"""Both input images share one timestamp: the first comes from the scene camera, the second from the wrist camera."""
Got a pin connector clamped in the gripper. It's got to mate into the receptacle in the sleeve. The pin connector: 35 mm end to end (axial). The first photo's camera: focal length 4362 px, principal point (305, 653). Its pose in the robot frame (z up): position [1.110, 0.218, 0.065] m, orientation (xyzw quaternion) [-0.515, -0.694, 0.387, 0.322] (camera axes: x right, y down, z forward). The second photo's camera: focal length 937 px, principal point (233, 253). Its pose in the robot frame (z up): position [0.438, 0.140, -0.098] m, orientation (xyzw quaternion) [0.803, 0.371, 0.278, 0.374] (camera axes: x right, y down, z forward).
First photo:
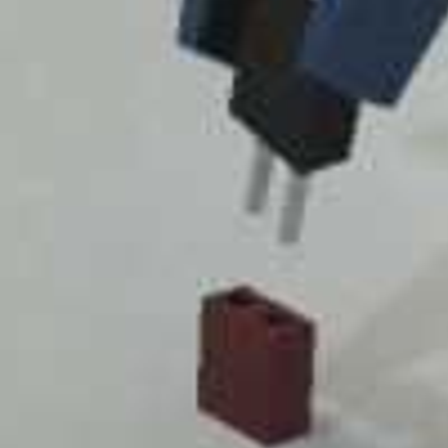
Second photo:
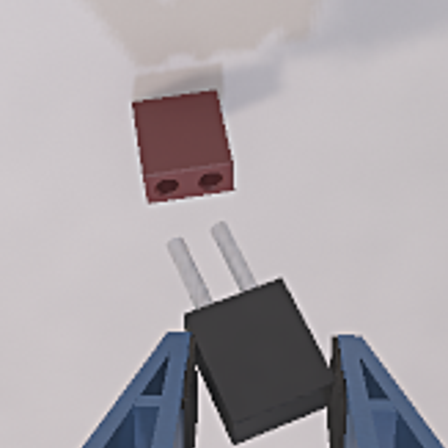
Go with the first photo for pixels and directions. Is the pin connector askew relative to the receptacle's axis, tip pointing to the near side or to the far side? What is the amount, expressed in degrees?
Far side, 12.4°

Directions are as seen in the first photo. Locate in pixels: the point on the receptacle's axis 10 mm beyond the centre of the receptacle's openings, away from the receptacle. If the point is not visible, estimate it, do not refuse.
(261, 245)

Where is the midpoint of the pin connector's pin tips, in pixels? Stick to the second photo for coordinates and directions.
(196, 235)

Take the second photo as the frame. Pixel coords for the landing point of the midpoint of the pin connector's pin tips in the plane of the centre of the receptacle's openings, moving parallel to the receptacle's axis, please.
(186, 177)

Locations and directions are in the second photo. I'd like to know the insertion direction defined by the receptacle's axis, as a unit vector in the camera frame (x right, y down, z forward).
[-0.17, -0.81, 0.56]

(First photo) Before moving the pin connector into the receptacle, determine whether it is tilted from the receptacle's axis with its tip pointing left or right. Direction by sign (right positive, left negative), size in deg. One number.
-6.7

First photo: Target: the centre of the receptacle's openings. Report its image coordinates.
(258, 308)

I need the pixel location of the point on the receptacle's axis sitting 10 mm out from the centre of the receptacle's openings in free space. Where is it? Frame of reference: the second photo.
(198, 229)

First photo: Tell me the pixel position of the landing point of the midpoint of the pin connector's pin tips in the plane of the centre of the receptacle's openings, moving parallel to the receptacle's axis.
(267, 303)

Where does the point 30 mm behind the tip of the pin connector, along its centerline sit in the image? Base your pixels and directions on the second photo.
(270, 385)

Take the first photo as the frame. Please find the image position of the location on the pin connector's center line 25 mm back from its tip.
(298, 81)

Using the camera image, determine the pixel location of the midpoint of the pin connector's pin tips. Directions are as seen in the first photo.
(271, 223)

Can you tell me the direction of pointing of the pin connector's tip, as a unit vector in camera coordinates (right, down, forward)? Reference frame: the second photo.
[-0.40, -0.78, 0.49]

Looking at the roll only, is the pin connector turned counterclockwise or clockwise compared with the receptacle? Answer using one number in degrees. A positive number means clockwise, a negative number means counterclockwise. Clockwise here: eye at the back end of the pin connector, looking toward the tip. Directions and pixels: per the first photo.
1.7

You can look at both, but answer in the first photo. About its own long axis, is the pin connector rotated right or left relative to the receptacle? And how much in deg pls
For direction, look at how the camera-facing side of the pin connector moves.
Left, 1.7°

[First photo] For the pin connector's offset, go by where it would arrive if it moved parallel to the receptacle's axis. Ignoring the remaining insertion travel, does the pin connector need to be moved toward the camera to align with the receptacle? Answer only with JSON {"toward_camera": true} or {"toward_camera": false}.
{"toward_camera": true}

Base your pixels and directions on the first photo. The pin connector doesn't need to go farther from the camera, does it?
No, it doesn't.

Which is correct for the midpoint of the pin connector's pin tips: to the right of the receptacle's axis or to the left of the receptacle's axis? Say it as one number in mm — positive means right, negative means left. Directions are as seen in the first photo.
1.2

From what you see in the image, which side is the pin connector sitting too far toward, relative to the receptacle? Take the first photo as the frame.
The right

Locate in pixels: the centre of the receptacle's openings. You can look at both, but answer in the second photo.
(189, 184)

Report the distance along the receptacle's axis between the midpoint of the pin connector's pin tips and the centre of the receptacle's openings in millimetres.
12.8 mm
